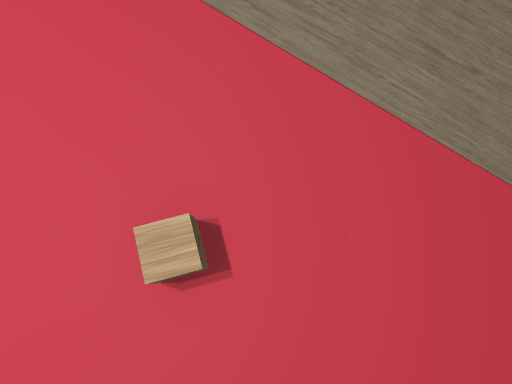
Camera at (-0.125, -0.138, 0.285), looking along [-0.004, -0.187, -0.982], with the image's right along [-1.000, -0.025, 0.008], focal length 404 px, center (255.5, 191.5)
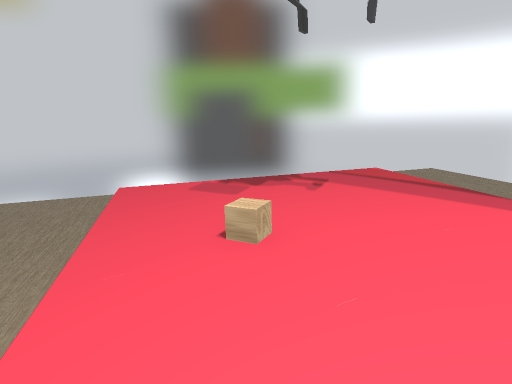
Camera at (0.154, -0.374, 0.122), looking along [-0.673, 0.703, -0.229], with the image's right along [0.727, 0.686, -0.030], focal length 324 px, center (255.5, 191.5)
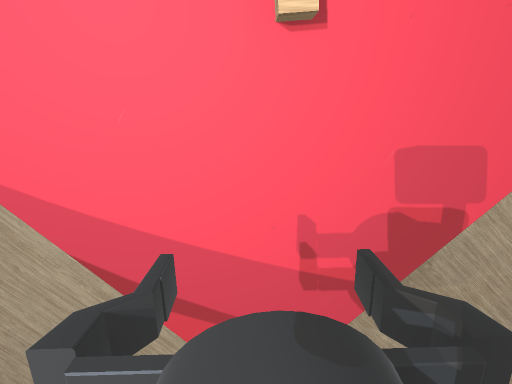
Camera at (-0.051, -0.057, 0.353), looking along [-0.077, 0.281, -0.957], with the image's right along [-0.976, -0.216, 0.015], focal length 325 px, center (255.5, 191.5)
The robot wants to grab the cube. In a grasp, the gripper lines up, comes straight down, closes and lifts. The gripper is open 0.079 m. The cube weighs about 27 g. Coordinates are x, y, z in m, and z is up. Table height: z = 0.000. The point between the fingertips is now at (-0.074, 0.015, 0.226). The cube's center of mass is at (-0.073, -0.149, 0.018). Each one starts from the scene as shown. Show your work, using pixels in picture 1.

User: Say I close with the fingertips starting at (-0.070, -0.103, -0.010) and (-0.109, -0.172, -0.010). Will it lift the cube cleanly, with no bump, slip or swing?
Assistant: Open fingertips: (172, 317) and (231, 221)
Their height above the table: -0.010 m
Way in: a finger hits the table at (219, 211).
Answer: No.

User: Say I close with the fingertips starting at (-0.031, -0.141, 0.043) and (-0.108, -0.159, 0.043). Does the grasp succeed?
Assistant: Open fingertips: (92, 260) and (224, 232)
Their height above the table: 0.043 m
Way in: clear.
Between the pads: nothing. They close 0.008 m short of it.
Answer: No

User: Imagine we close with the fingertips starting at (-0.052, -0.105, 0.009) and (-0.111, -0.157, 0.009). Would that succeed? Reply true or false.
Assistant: Open fingertips: (139, 317) and (232, 239)
Their height above the table: 0.009 m
Way in: clear.
The fingers overlap it by 0.027 m from their tips.
They meet a corner or a slope.
That's too steep for friction to hold.
Answer: false

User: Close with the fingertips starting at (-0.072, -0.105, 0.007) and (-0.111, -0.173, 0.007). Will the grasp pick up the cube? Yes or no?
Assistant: Open fingertips: (170, 318) and (233, 216)
Their height above the table: 0.007 m
Way in: clear.
The fingers overlap it by 0.029 m from their tips.
They meet a corner or a slope.
That's too steep for friction to hold.
Answer: No

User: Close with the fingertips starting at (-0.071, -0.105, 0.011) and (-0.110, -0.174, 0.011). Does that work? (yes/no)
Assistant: Open fingertips: (167, 318) and (231, 214)
Their height above the table: 0.011 m
Way in: clear.
The fingers overlap it by 0.025 m from their tips.
They meet a corner or a slope.
That's too steep for friction to hold.
Answer: no
